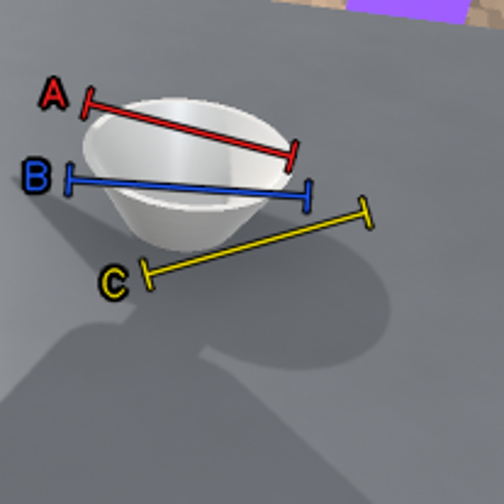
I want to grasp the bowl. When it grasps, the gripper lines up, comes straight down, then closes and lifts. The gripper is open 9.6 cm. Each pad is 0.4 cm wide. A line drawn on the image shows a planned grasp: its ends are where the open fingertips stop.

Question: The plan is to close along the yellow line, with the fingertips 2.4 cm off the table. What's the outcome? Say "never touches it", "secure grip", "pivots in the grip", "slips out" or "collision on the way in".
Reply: never touches it
